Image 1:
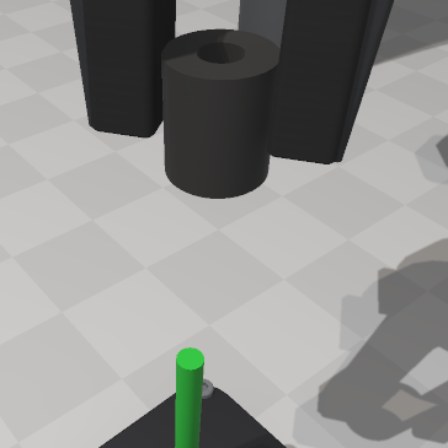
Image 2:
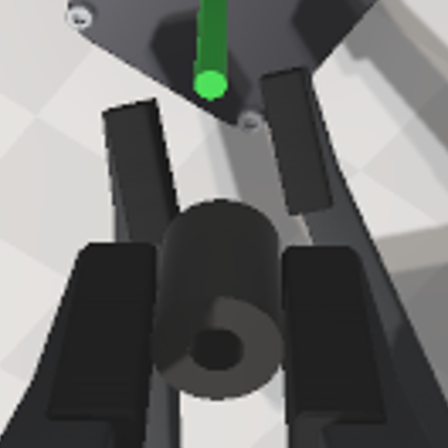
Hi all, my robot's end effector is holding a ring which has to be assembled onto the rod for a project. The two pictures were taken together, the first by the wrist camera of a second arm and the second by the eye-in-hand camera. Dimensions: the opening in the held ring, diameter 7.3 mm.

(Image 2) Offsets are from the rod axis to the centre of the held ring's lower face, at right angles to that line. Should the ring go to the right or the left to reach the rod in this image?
The left
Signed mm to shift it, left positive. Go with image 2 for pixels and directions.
2.7 mm
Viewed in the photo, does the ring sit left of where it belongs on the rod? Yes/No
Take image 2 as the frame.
No
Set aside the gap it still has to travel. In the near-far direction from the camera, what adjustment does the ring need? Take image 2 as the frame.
Move it farther from the camera.
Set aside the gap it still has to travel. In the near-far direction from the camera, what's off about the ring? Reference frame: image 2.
It's too near the camera.
